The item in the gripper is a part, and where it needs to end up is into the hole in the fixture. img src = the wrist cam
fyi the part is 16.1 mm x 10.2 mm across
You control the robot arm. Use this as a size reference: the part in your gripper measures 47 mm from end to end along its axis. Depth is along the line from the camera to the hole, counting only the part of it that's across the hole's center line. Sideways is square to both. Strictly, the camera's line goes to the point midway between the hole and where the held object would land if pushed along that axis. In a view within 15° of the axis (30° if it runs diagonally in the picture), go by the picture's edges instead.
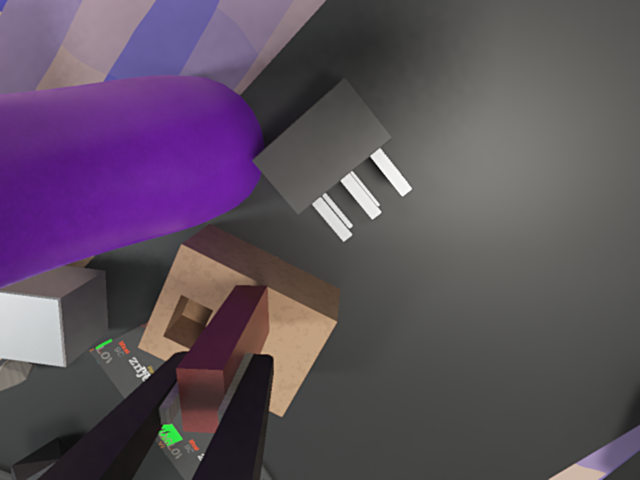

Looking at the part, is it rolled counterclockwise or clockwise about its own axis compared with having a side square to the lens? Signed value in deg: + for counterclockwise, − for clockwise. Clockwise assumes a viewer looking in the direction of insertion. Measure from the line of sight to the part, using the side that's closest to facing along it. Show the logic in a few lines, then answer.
Across its tip, its midline runs from (237, 308) to (268, 309)
Square to the camera, that would run from (238, 301) to (266, 315)
So it's rolled about 29° counterclockwise
Final answer: 29

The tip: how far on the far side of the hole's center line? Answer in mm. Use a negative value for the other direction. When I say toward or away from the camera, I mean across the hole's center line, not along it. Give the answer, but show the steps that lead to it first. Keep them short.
Tip at (252, 308), hole at (187, 323)
Gap along the axis ≈ 4.6 mm
Pushed straight in, it lands at (256, 302)
Its miss has a component of 55.1 px toward the camera
Scale that way ≈ 2.62 px/mm
Offset = 55.1 / 2.62 = 21.0 mm
Final answer: -21.0

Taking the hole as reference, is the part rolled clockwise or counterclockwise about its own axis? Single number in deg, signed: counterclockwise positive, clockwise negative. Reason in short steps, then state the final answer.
Across its tip, its midline runs from (237, 308) to (268, 309)
Matched to the hole, that would run from (238, 301) to (267, 315)
So it's rolled about 27° counterclockwise
Final answer: 27

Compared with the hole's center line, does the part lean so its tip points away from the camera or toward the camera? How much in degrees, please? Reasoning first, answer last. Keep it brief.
Tip at (252, 308)
30 mm back along its center line: (225, 359)
If it were straight, that would be at (225, 359)
The difference has a component of 0.0 px toward the camera
At about 3.37 px/mm, that's 0.0 / 3.37 = 0.0 mm
Its rear end leans asin(0.0 / 30) = 0° that way
Final answer: 0°

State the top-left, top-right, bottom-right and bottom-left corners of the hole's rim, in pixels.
(181, 294), (213, 310), (194, 351), (162, 336)

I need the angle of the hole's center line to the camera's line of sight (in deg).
35°

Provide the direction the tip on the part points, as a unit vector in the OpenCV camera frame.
[0.08, -0.28, 0.96]

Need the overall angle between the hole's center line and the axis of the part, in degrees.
0°
